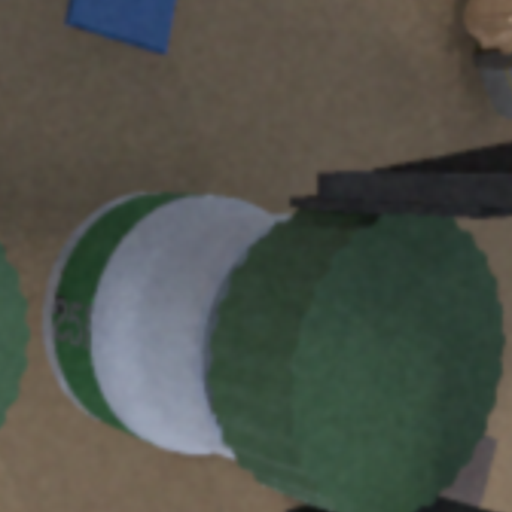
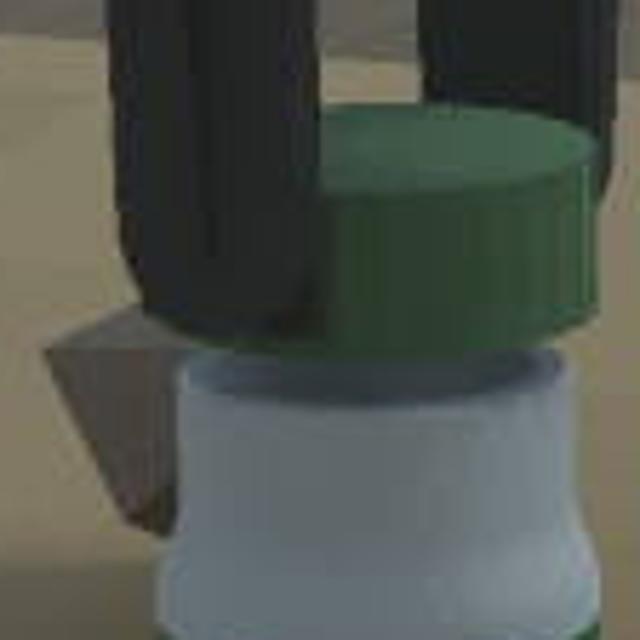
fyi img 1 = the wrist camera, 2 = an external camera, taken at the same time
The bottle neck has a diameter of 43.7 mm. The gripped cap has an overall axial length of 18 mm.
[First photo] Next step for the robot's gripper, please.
It's lined up and straight, so slide it straight on.
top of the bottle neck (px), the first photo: [300, 345]
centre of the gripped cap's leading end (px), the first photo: [326, 351]
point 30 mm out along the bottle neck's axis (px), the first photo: [437, 373]
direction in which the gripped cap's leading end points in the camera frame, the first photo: [-0.63, 0.02, 0.78]
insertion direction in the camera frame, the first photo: [-0.63, 0.02, 0.78]
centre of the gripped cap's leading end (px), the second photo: [376, 308]
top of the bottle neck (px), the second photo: [375, 364]
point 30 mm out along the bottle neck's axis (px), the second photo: [372, 96]
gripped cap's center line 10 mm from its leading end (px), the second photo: [375, 219]
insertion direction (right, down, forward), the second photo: [0.01, 0.99, 0.15]
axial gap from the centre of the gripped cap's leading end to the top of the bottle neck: 0.0063 m
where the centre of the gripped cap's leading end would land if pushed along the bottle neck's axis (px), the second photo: [376, 365]
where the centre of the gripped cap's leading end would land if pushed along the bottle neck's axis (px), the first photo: [300, 345]
